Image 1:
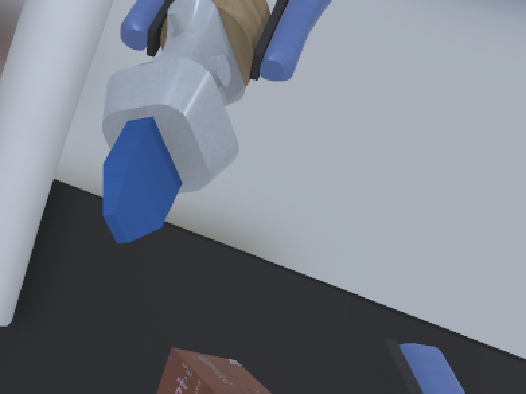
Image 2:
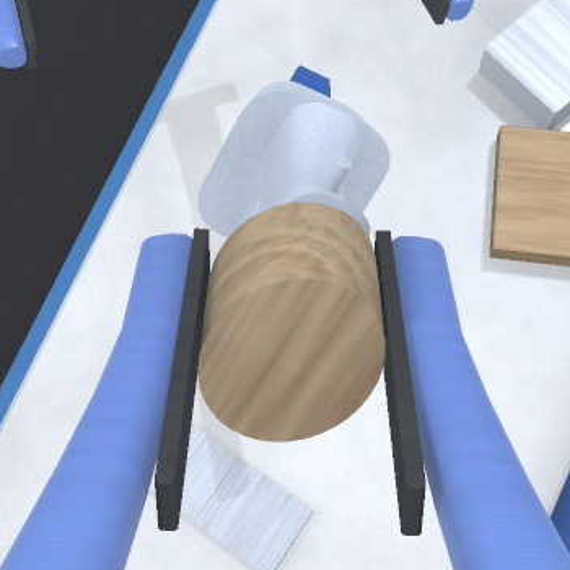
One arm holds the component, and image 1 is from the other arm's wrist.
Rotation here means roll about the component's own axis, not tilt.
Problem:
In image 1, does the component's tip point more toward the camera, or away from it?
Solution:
toward
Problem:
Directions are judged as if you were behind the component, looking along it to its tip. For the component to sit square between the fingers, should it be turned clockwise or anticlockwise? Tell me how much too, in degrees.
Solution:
anticlockwise, 26.5°
